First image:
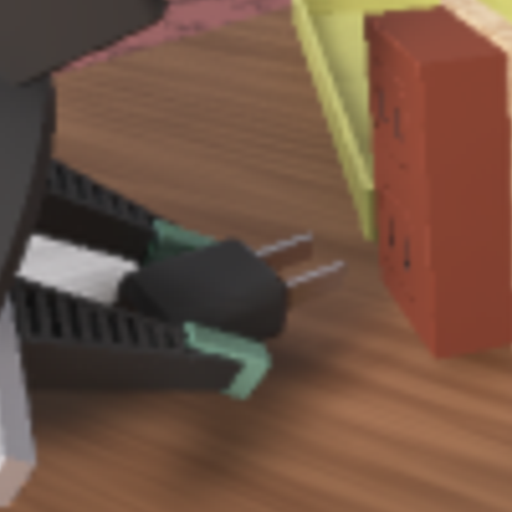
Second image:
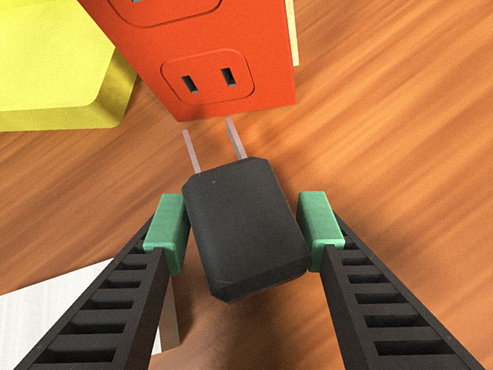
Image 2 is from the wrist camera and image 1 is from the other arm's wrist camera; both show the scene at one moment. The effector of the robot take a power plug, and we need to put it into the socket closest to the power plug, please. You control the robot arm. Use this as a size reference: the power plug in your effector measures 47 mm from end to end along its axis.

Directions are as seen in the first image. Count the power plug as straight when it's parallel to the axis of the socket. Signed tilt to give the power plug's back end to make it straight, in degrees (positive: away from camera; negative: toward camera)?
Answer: +18.0°
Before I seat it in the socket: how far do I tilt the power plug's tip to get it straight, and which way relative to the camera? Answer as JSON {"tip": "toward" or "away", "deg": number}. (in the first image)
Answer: {"tip": "toward", "deg": 18.0}
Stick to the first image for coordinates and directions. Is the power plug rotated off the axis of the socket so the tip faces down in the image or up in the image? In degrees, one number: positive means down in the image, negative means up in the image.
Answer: -9.2
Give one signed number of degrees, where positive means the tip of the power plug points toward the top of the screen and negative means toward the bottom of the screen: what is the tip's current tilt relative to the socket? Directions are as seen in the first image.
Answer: 9.2
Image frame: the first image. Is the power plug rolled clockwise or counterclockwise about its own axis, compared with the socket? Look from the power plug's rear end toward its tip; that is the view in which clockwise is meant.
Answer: clockwise
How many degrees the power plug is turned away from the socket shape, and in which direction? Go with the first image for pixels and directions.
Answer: 14.5° clockwise
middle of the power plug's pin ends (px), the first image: (327, 259)
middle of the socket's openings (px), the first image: (398, 243)
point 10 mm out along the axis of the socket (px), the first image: (356, 250)
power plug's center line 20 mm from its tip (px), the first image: (249, 287)
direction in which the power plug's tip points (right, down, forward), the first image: [0.73, -0.28, 0.62]
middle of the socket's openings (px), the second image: (209, 81)
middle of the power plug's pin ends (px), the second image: (207, 129)
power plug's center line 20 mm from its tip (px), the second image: (229, 187)
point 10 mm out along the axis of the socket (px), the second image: (207, 107)
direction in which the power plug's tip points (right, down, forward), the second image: [-0.34, -0.85, 0.41]
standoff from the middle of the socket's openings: 16.7 mm
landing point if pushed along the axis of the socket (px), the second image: (210, 83)
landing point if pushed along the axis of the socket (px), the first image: (398, 247)
